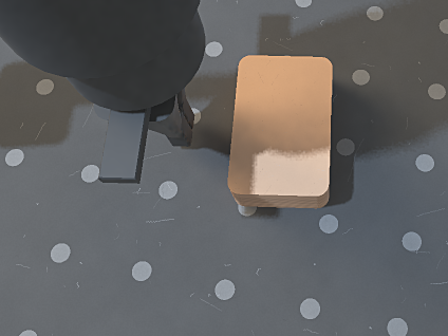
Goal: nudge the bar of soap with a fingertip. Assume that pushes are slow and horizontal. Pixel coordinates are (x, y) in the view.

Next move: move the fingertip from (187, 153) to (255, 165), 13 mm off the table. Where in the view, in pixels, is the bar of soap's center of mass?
(283, 130)

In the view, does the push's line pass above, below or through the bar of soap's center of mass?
Below it

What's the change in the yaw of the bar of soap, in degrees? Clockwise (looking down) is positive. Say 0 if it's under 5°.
-15
